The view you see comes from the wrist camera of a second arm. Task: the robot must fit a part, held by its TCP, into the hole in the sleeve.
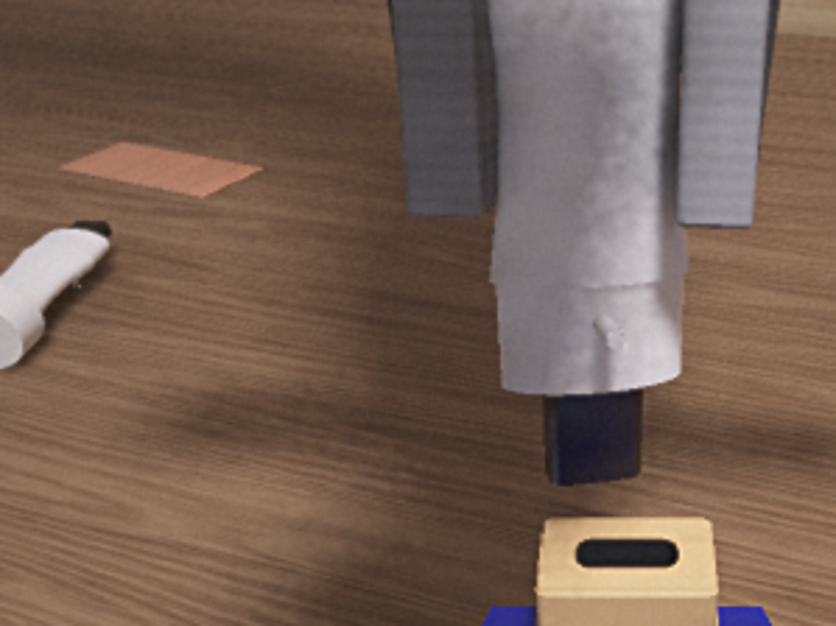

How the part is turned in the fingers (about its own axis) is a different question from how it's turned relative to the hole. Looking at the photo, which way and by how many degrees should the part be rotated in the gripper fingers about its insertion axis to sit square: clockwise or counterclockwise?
clockwise, 20.6°
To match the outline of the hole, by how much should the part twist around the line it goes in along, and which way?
Clockwise, 15.2°.
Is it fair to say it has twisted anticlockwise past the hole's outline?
Yes
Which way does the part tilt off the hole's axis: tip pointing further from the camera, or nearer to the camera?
Nearer
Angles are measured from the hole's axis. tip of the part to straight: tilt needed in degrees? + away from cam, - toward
+8.9°
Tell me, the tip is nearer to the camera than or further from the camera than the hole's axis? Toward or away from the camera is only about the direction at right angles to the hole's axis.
Further
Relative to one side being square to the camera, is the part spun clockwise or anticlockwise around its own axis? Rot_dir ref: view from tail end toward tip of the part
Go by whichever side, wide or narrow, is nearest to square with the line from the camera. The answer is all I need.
Anticlockwise
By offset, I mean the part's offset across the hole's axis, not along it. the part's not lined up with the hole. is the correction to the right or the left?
to the right
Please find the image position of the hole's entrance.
(626,553)
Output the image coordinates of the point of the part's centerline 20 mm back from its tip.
(592,305)
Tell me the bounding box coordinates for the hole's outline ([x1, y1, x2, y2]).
[574, 538, 679, 569]
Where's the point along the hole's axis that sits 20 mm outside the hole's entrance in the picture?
(626,408)
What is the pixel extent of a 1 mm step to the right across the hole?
8.5
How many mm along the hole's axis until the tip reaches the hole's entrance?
8.3 mm
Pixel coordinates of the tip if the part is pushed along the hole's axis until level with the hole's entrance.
(595,530)
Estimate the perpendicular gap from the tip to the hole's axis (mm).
5.8 mm
